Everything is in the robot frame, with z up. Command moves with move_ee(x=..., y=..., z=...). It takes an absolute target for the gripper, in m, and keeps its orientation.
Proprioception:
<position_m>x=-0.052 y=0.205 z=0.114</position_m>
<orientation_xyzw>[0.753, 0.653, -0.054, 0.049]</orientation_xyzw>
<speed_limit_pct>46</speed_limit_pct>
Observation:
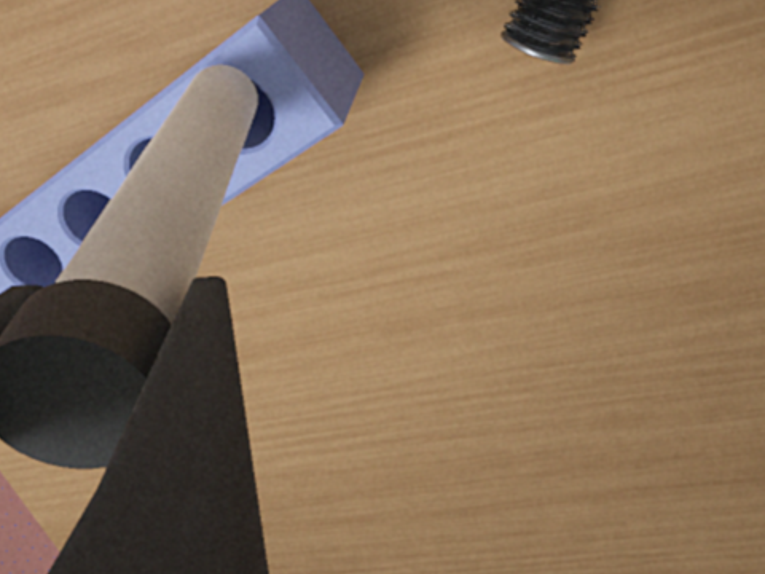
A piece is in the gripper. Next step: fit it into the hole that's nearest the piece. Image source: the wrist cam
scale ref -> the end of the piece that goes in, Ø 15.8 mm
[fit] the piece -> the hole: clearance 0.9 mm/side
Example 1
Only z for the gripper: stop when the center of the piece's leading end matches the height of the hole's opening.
move_ee(x=-0.052, y=0.205, z=0.113)
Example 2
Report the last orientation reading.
[0.753, 0.653, -0.054, 0.049]
